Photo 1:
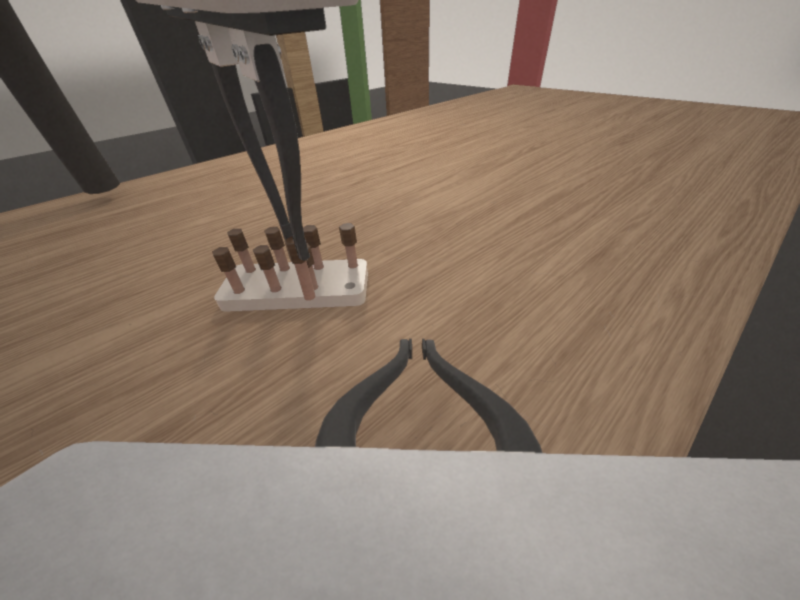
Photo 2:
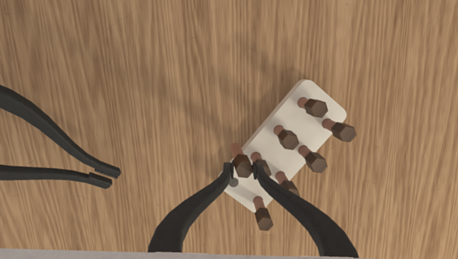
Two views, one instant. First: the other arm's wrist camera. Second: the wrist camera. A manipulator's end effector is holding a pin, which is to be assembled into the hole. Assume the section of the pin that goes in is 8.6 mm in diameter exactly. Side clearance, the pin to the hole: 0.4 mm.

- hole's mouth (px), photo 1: (349, 285)
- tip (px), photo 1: (309, 297)
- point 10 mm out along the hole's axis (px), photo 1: (348, 275)
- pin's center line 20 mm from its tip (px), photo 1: (303, 275)
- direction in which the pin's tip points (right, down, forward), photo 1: [0.06, 0.80, 0.60]
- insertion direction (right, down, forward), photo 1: [0.04, 0.75, 0.65]
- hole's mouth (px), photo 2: (233, 182)
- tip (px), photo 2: (235, 147)
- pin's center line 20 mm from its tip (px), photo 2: (238, 155)
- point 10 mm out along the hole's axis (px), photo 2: (234, 187)
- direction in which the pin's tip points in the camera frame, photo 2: [-0.11, -0.25, 0.96]
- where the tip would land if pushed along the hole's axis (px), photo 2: (234, 145)
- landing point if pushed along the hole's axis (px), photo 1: (312, 304)

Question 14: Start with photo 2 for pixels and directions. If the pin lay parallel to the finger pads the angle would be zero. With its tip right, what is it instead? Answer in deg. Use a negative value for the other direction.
-7

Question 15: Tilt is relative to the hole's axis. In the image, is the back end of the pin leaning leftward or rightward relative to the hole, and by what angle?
Rightward, 3°

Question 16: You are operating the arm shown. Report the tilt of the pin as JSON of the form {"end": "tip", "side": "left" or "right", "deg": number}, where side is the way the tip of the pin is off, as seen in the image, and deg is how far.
{"end": "tip", "side": "left", "deg": 3}

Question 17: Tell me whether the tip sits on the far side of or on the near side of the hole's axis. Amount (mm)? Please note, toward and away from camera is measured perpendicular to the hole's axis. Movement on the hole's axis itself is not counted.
34.0 mm to the near side

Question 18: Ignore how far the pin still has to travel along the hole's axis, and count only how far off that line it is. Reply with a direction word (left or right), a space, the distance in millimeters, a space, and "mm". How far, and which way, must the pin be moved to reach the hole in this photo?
left 7.0 mm

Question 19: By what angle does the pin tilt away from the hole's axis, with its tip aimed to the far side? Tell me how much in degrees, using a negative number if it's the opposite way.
-2
